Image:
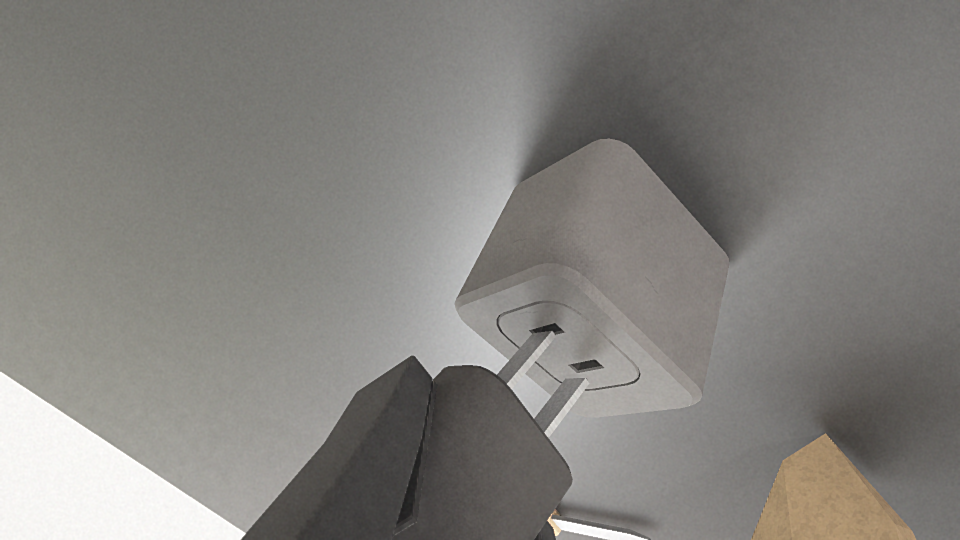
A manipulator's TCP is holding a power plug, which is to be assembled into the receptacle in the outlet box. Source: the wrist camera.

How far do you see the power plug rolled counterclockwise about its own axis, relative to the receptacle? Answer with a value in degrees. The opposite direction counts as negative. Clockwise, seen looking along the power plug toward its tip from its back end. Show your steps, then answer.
Across its tip, its midline runs from (543, 330) to (580, 382)
Matched to the receptacle, that would run from (542, 330) to (580, 382)
So it's rolled about 1° clockwise
Answer: -1
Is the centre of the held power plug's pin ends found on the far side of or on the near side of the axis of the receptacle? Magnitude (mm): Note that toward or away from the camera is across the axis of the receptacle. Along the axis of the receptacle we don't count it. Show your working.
Tip at (561, 356), receptacle at (566, 349)
Gap along the axis ≈ 2.0 mm
Pushed straight in, it lands at (564, 349)
Its miss has a component of 0.5 px to the far side
Scale that way ≈ 2.43 px/mm
Offset = 0.5 / 2.43 = 0.2 mm
Answer: Far side, 0.2 mm
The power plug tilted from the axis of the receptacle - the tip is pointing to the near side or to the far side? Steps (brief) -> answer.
If it were straight, the power plug would be seen about 60° from end-on
It's seen about 59° from end-on
Its back end leans 60 - 59 = 1° to the near side, so its tip points to the far side
Answer: Far side
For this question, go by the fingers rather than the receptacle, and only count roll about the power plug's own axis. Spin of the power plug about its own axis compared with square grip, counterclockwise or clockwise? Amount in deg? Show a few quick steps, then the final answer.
Across its tip, its midline runs from (543, 330) to (580, 382)
Square in the fingers, that would run from (543, 330) to (580, 382)
So it's rolled about 0°
Answer: 0°
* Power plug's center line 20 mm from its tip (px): (505, 426)
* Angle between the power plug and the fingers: 48°
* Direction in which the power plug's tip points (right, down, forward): [0.61, -0.60, 0.52]
